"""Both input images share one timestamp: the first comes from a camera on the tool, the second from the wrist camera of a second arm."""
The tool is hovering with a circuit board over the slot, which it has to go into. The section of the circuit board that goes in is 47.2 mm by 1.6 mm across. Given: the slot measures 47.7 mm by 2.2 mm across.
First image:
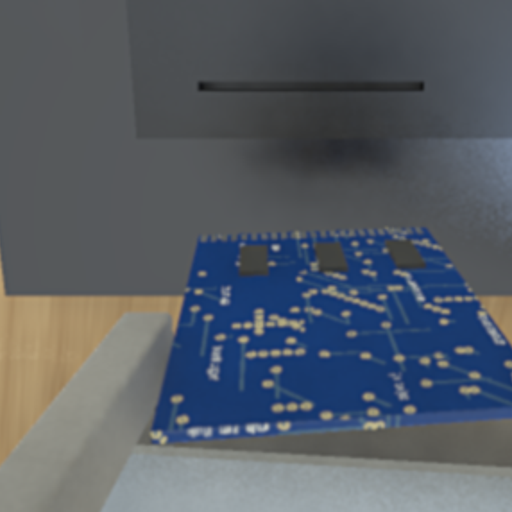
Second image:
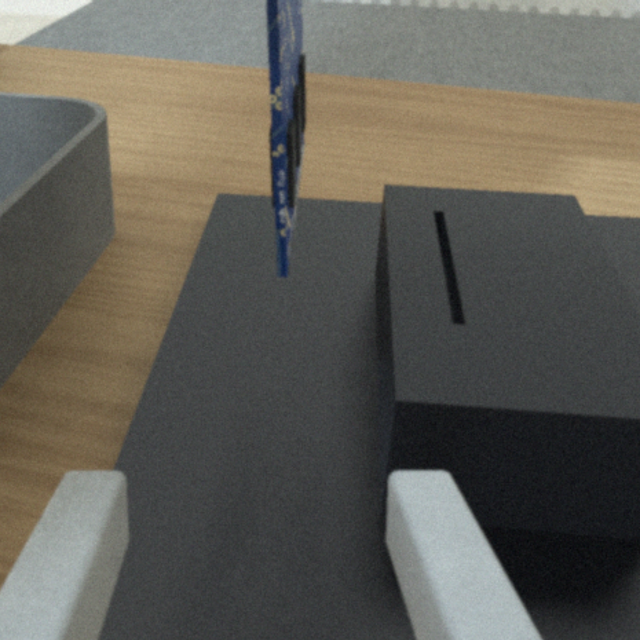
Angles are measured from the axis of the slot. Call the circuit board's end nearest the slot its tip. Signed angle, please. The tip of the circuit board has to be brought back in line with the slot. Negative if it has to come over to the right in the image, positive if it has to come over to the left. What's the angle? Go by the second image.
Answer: 3°
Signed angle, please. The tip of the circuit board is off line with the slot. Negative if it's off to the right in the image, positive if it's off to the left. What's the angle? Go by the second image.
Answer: -3°
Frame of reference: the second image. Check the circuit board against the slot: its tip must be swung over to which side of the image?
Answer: Left
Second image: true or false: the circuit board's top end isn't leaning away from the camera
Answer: true
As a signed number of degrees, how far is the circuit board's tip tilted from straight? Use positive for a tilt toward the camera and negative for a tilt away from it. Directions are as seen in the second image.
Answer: -7°
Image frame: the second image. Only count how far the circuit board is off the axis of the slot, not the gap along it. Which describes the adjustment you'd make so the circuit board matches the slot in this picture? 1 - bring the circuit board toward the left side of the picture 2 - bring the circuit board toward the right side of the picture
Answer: 2
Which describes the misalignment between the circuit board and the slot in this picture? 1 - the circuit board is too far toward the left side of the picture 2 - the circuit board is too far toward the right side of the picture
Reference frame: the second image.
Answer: 1
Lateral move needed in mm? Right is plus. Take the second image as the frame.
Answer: 30 mm
